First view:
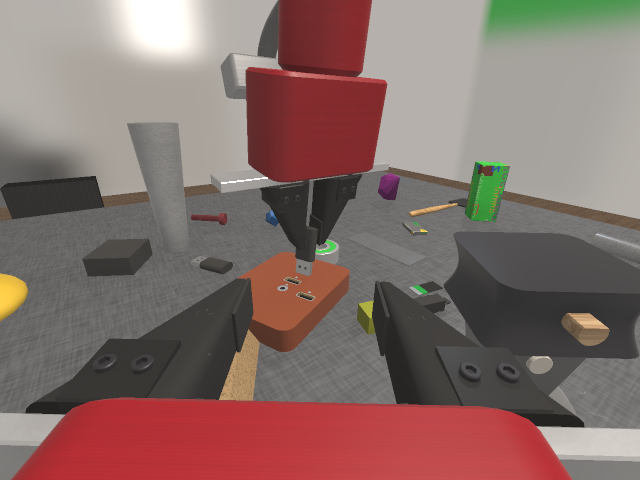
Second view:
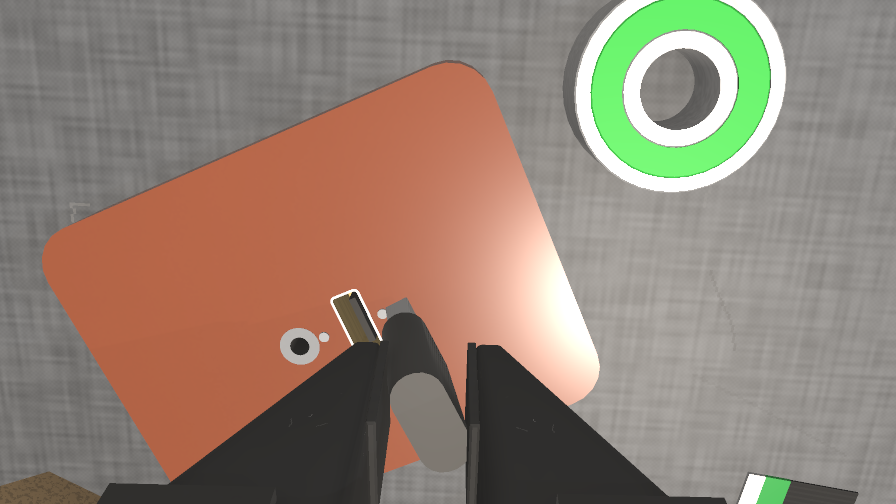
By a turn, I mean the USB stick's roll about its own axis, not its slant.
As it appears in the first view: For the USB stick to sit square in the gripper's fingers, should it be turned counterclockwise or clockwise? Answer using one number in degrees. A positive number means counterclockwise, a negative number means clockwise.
-27
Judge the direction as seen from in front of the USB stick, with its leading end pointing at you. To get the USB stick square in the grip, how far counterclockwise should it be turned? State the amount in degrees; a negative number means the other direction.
27
